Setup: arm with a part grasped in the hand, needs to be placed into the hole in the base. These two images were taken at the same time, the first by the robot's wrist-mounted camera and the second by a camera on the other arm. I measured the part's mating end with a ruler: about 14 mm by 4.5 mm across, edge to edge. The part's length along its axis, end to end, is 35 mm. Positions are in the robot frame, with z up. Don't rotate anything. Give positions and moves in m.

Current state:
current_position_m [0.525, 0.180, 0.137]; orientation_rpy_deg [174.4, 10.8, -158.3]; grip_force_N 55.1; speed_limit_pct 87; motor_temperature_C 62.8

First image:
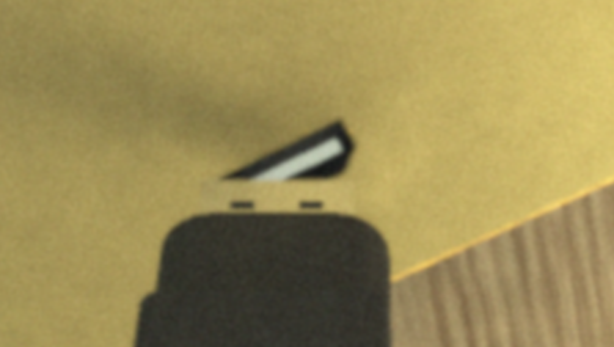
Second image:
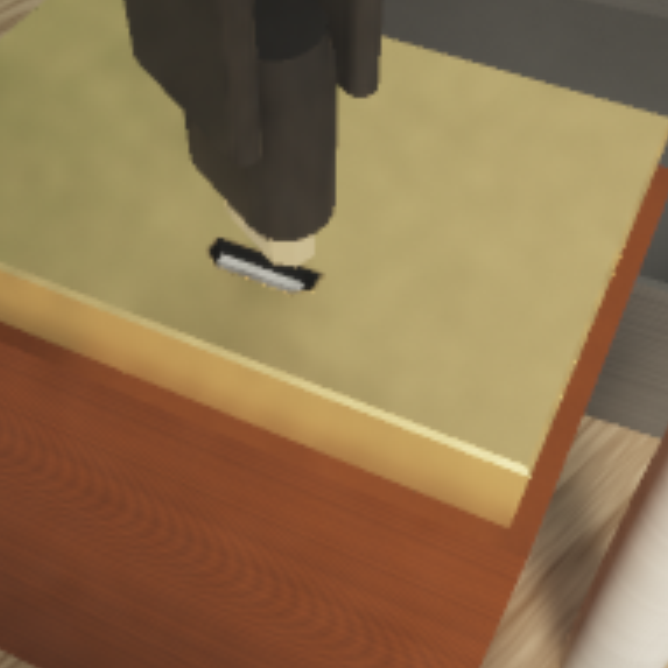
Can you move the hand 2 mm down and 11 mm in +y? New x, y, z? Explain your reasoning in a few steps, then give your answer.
Now at [0.525, 0.180, 0.137]
Move by [0.000, 0.011, -0.002]
x: 0.525 + 0.000 = 0.525
y: 0.180 + 0.011 = 0.191
z: 0.137 - 0.002 = 0.135
=> [0.525, 0.191, 0.135]
